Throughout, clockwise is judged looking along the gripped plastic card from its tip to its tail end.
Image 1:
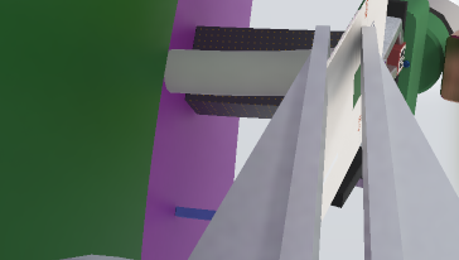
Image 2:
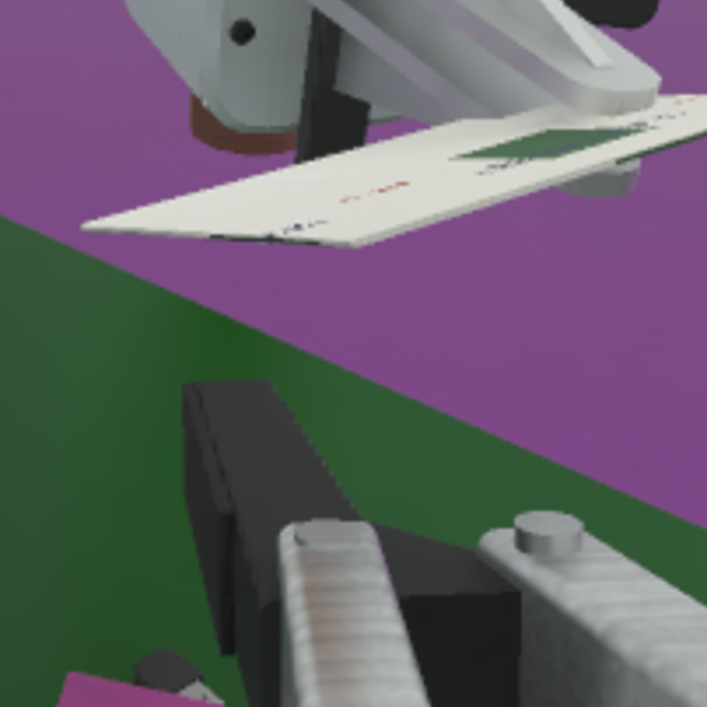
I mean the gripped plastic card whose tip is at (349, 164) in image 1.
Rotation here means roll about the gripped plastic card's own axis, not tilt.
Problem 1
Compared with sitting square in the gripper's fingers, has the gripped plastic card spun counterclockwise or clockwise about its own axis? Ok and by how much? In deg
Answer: Counterclockwise, 23°
